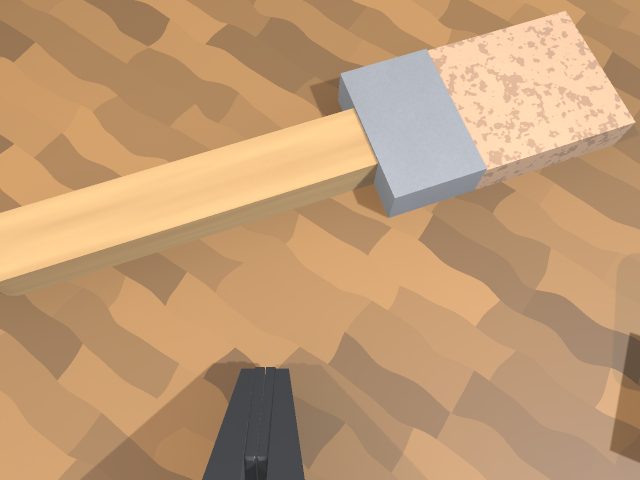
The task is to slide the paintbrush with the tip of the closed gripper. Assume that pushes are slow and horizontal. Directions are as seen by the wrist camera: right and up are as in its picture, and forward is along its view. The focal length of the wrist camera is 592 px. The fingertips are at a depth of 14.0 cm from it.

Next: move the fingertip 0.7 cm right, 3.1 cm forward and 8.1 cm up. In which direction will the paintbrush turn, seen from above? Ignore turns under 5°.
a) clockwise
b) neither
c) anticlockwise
a
